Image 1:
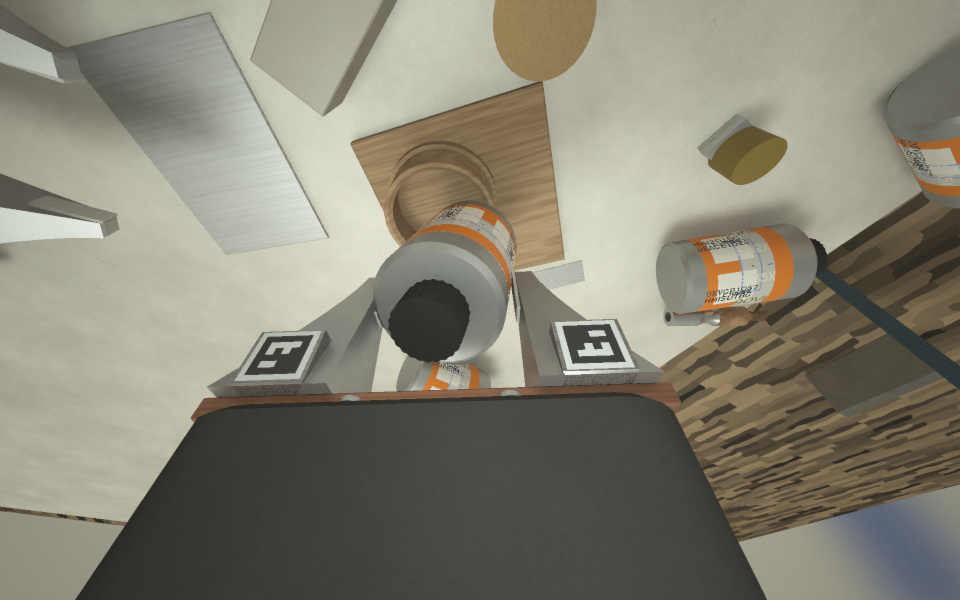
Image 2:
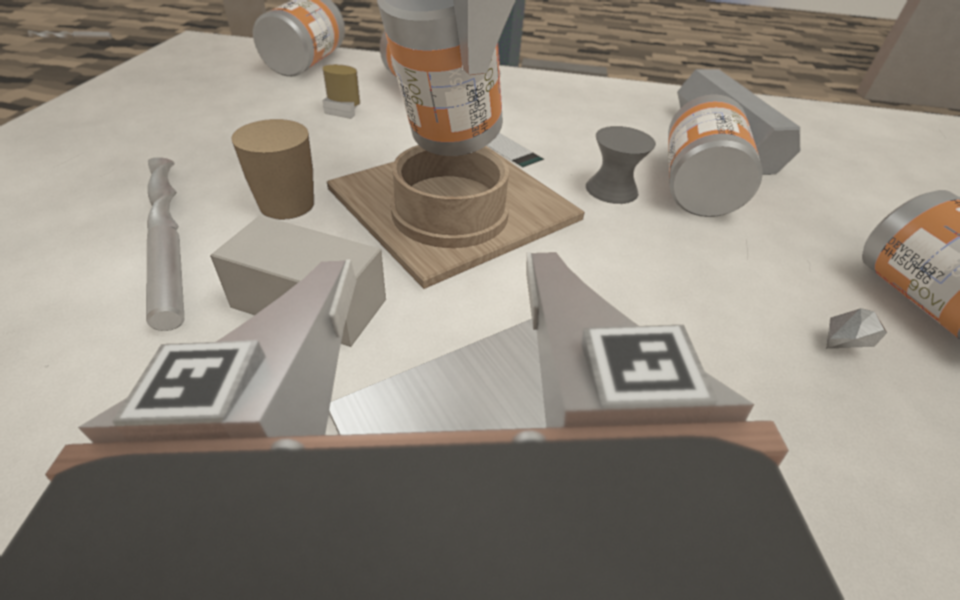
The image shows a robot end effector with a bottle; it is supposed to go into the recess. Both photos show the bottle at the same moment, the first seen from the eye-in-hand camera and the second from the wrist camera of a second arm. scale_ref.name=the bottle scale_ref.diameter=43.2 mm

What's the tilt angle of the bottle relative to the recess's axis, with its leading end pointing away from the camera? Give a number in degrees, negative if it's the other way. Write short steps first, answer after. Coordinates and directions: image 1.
Leading end at [471, 245]
50 mm back along its center line: [447, 290]
If it were straight, that would be at [471, 318]
The difference has a component of 22.0 px toward the camera
At about 2.08 px/mm, that's 22.0 / 2.08 = 10.6 mm
Its tail end leans asin(10.6 / 50) = 12° that way, so its leading end points away from the camera
=> 12
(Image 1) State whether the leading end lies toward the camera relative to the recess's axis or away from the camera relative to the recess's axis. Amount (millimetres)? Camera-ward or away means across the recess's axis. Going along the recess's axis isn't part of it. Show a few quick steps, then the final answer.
Image 1: leading end at [471, 245], recess at [439, 218]
Image 2: leading end at [457, 127], recess at [451, 167]
Let g be the gap along the axis, d the offset away from image 1's camera, and s the offset to the right in image 1
s ≈ 16.3 mm
In image 1 it looks 9.6 mm out along the axis: 0.47 g + 0.88 d - 0.09 s = 9.6
In image 2 it looks 18.4 mm out along the axis: 0.88 g + 0.11 d + 0.47 s = 18.4
Solving: g = 11.4 mm, d = 6.5 mm
=> 6.5 mm away
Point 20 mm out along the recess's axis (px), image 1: [436, 240]
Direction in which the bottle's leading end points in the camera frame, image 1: [0.16, -0.46, 0.87]
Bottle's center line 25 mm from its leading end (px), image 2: [449, 79]
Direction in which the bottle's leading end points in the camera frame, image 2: [0.10, 0.54, 0.84]
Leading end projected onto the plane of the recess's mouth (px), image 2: [456, 149]
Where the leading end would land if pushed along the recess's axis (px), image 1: [471, 233]
